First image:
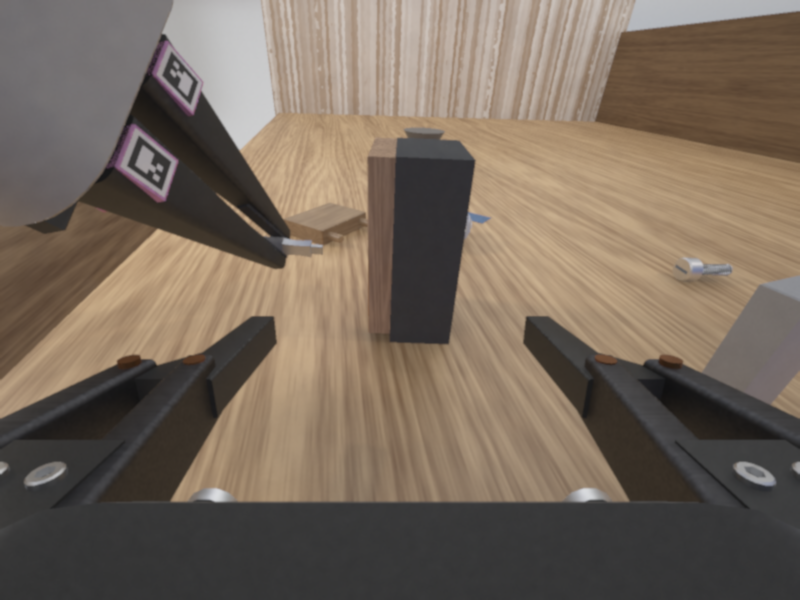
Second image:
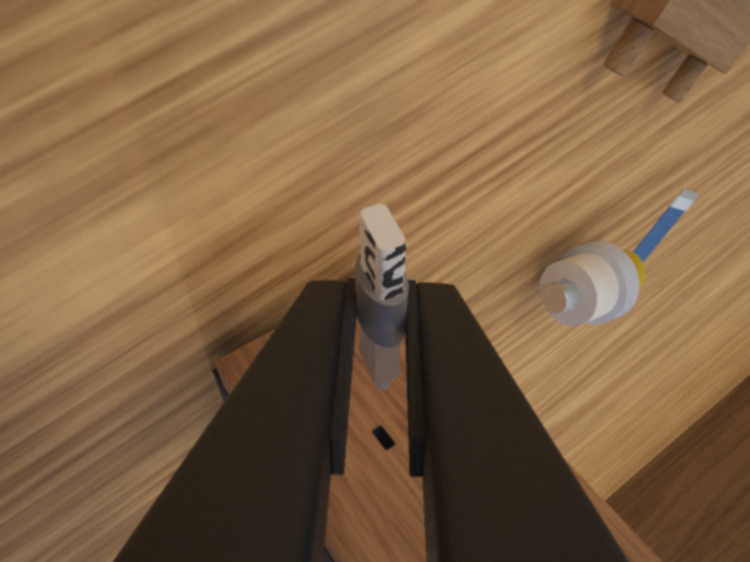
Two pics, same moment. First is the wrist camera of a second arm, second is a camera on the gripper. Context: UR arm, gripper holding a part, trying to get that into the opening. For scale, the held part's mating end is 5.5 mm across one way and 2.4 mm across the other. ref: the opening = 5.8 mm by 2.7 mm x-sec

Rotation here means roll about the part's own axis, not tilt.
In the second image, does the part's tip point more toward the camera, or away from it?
Away
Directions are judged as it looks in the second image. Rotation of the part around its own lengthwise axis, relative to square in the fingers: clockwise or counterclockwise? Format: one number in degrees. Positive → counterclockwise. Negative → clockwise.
24
